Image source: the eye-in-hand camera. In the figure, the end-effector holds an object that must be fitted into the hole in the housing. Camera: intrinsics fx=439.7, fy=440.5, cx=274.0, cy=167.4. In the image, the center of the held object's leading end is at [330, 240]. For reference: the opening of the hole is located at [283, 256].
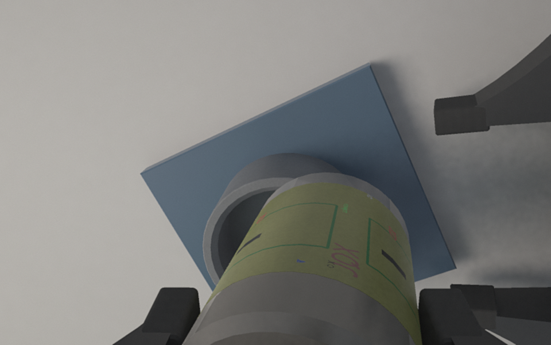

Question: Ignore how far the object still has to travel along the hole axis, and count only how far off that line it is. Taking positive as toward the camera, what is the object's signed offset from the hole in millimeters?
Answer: +15.5 mm
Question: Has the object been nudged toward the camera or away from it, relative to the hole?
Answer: Toward it
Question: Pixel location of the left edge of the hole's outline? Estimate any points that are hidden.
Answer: [216, 246]
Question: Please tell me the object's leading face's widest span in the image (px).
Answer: 139 px
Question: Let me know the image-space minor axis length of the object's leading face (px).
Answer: 120 px
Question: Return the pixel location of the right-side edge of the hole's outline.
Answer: [353, 265]
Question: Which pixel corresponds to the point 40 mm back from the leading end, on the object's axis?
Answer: [310, 335]
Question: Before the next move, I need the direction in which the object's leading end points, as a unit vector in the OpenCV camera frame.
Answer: [0.22, -0.34, 0.92]
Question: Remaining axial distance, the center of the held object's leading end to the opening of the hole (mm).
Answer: 13.3 mm
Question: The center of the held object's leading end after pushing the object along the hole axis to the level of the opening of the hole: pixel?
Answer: [330, 219]
